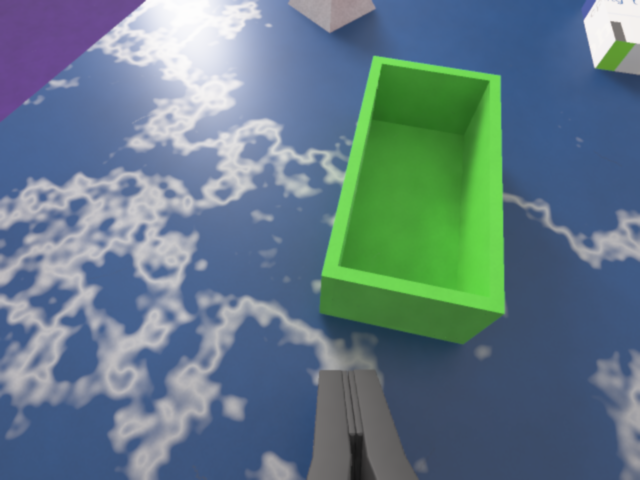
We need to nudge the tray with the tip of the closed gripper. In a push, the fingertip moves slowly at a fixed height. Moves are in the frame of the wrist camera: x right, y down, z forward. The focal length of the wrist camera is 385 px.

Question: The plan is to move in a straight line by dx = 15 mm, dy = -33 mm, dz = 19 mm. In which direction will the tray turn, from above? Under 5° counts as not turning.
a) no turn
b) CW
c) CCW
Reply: a
